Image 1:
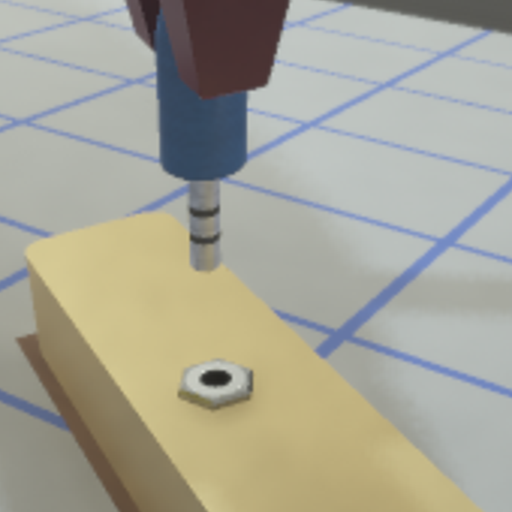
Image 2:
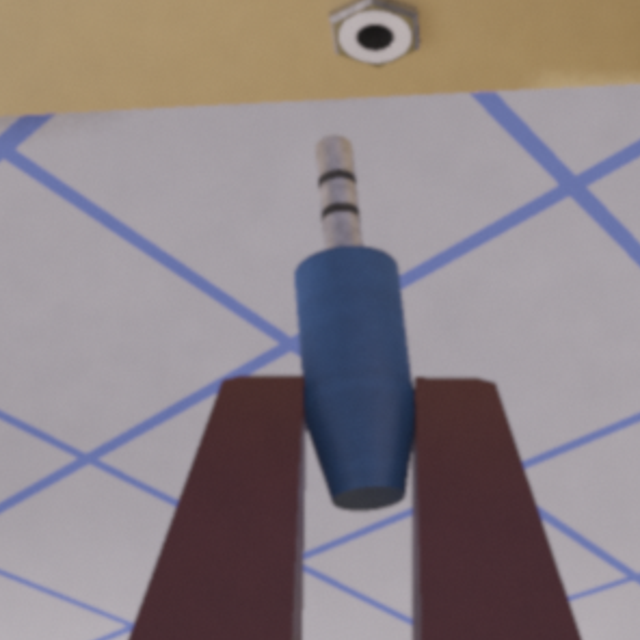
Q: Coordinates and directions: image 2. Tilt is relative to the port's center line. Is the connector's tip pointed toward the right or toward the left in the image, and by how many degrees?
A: Toward the left, 6°
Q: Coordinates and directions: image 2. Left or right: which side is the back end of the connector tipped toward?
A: Right
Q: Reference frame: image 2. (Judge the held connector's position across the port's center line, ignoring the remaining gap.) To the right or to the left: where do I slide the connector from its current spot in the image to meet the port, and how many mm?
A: To the right, 3.9 mm
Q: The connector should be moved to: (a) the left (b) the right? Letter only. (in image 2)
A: b
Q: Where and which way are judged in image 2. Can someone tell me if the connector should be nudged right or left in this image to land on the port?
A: It should be nudged right.
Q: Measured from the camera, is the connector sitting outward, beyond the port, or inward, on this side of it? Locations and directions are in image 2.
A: Inward
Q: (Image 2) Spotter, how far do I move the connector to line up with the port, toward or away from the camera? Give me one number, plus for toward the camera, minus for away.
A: -0.7 mm
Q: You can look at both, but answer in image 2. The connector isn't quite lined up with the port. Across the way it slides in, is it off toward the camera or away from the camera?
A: toward
